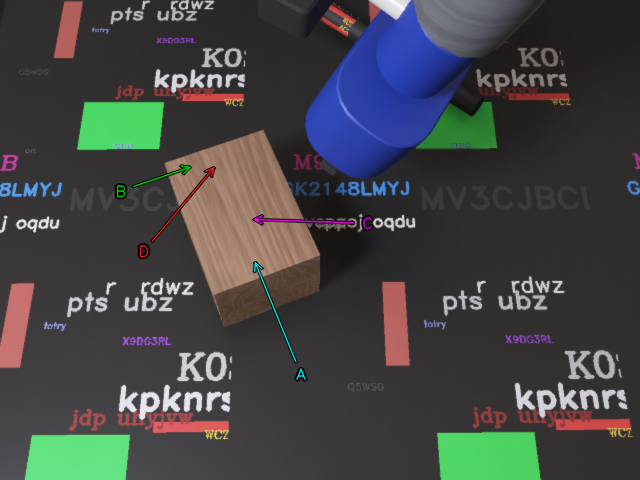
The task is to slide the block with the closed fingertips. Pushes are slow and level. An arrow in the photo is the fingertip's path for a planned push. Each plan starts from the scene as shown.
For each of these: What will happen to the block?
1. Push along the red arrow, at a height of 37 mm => It slides, and turns clockwise by about 40° (seen from above).
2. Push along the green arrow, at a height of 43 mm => It slides, and turns clockwise by about 20° (seen from above).
